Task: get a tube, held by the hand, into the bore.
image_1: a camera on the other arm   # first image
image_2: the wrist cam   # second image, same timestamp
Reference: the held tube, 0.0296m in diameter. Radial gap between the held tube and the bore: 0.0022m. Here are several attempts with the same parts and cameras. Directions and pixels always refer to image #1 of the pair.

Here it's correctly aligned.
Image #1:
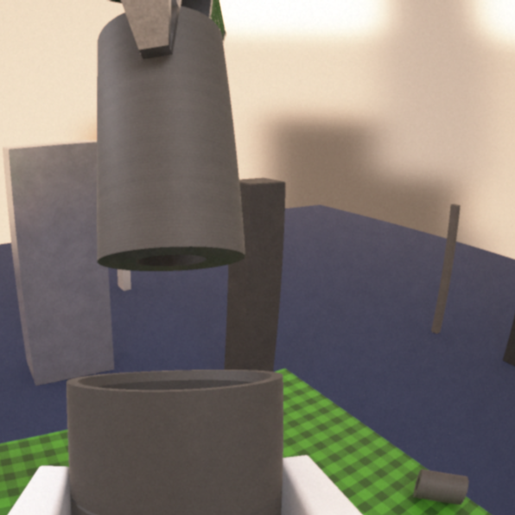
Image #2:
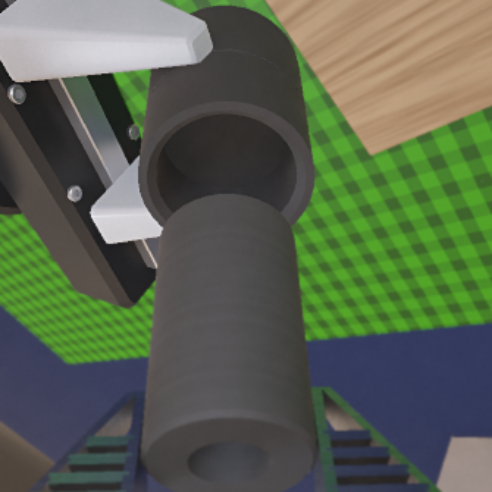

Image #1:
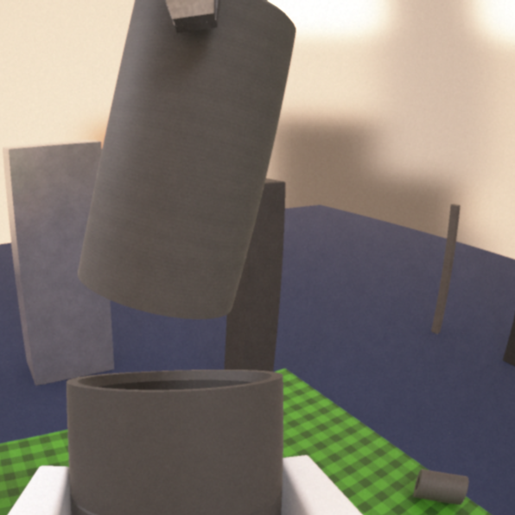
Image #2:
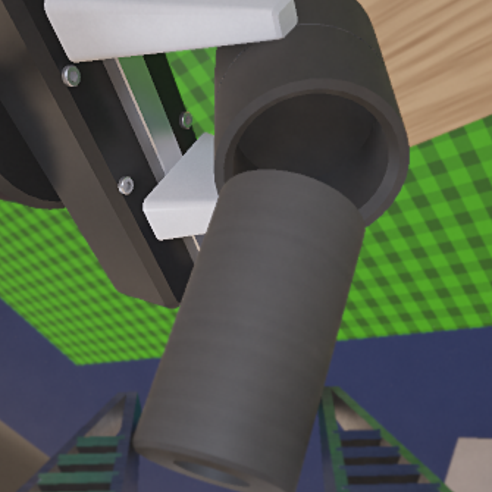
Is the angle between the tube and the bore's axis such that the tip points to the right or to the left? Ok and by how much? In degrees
15° left
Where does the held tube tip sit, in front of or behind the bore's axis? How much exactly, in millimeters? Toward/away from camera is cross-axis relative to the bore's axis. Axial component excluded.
5.1 mm in front
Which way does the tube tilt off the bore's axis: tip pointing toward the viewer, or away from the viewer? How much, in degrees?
22° away
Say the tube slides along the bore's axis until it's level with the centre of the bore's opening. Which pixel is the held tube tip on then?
(157, 381)

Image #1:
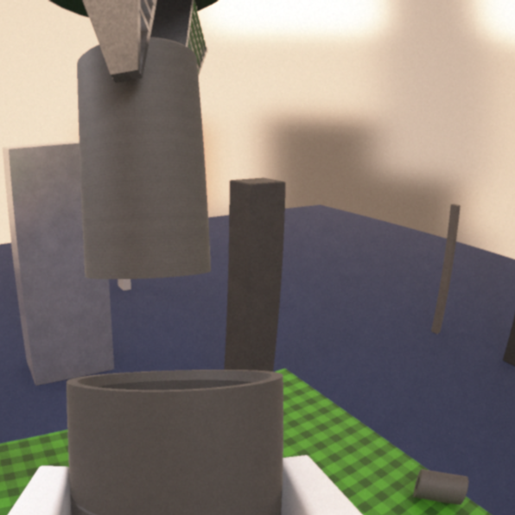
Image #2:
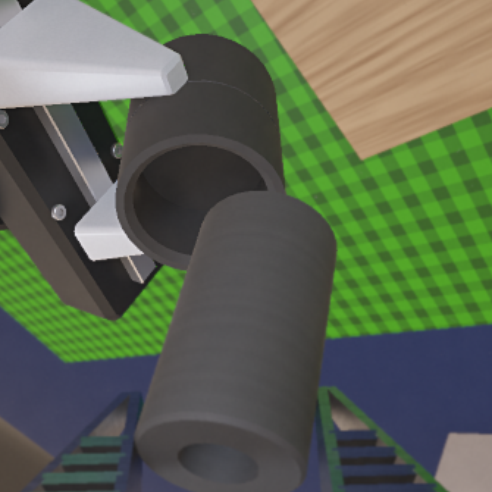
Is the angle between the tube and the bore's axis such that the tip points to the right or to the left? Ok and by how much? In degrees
1° right
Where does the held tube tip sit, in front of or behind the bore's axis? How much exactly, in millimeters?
16.6 mm behind
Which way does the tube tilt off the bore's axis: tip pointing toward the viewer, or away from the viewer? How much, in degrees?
12° away
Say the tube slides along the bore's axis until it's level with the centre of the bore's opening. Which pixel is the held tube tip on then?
(150, 372)

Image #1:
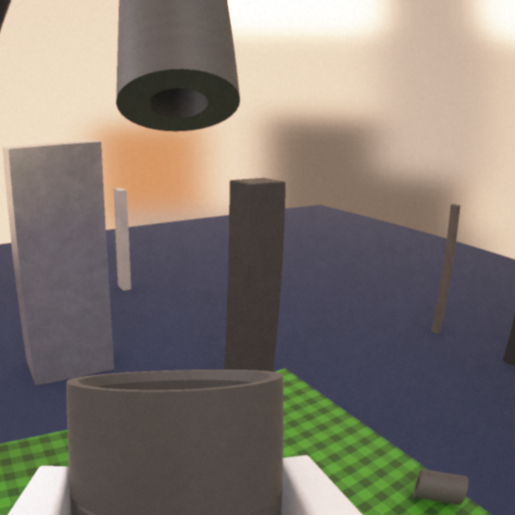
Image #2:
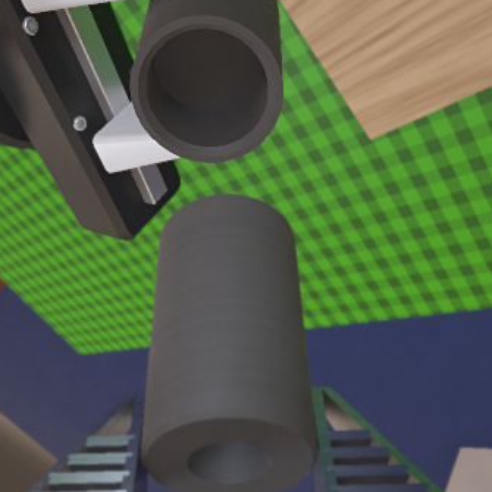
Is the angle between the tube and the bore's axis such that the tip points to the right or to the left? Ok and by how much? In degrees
2° left
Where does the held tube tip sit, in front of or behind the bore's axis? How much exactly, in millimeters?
6.9 mm behind
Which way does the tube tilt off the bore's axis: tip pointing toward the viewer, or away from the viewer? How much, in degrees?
2° toward
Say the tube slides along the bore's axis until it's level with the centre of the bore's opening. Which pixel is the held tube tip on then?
(190, 375)

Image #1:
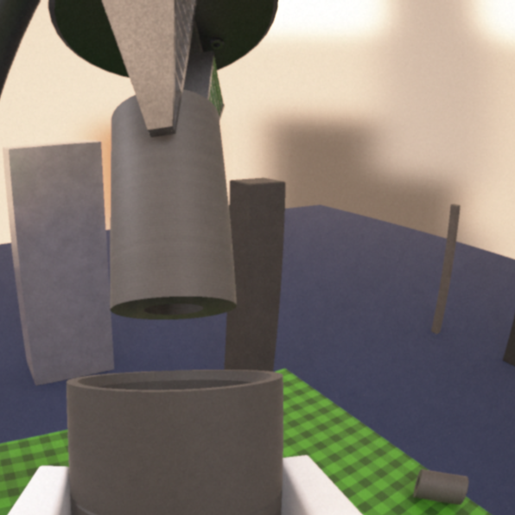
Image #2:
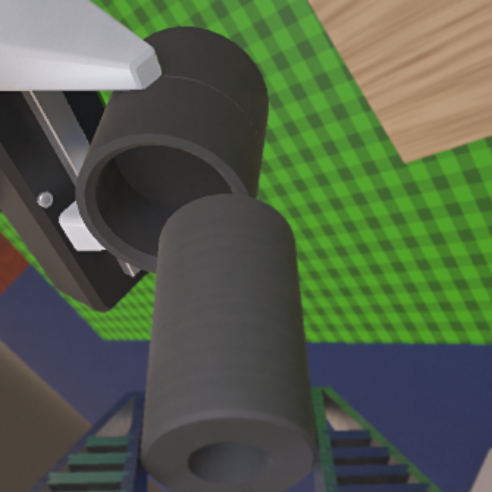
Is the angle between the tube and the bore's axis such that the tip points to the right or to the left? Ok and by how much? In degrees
0°
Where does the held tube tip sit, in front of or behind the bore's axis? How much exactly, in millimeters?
17.0 mm behind
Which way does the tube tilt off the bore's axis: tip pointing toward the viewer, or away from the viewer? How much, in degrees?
7° toward
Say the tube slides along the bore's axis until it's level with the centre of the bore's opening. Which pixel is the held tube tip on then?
(175, 371)
